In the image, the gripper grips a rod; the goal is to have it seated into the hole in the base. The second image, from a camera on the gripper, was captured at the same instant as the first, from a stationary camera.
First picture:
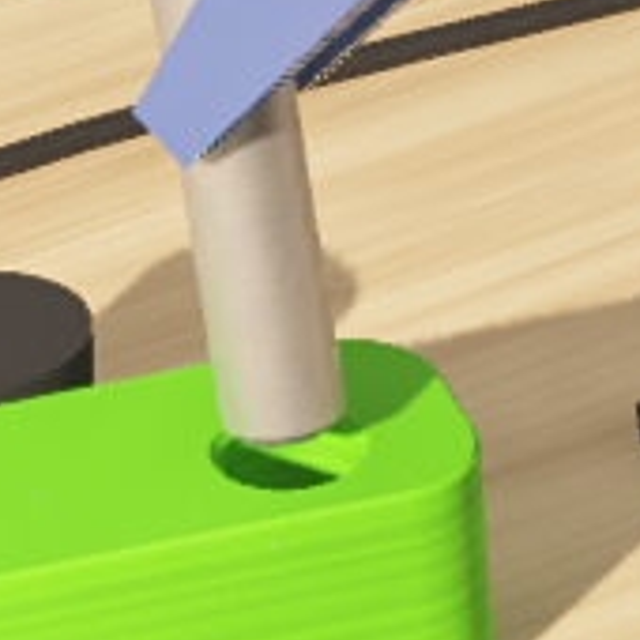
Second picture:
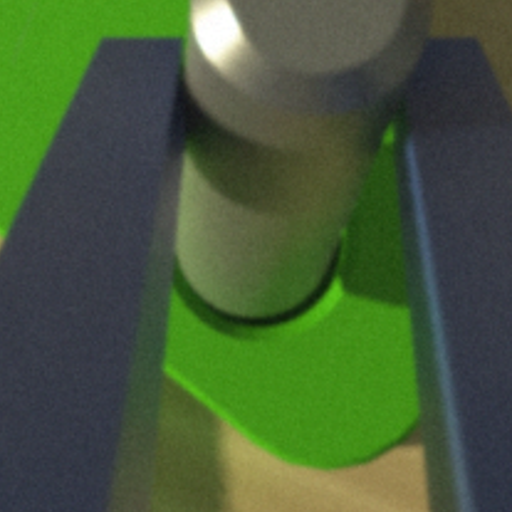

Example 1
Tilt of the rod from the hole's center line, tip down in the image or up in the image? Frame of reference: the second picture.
Down
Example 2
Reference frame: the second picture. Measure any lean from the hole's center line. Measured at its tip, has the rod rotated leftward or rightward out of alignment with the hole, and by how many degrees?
Leftward, 4°
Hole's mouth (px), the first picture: [288, 447]
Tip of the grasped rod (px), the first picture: [286, 428]
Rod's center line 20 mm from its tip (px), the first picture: [262, 279]
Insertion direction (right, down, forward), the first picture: [0.14, 0.90, 0.42]
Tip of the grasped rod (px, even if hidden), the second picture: [253, 237]
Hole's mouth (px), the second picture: [260, 234]
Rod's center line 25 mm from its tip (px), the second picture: [270, 168]
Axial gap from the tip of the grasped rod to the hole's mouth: 3 mm
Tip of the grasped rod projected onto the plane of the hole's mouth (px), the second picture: [253, 239]
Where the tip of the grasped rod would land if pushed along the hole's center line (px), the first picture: [288, 451]
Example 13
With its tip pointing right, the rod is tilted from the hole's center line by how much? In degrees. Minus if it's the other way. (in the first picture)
4
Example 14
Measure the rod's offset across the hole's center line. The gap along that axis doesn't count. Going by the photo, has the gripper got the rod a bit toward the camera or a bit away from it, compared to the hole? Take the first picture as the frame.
A bit toward the camera, 1 mm.
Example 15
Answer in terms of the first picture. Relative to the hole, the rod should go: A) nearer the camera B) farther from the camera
B
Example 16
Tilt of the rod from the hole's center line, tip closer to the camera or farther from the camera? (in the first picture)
Closer
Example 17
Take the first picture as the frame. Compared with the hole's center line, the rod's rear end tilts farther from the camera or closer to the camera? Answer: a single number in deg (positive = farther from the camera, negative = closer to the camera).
9
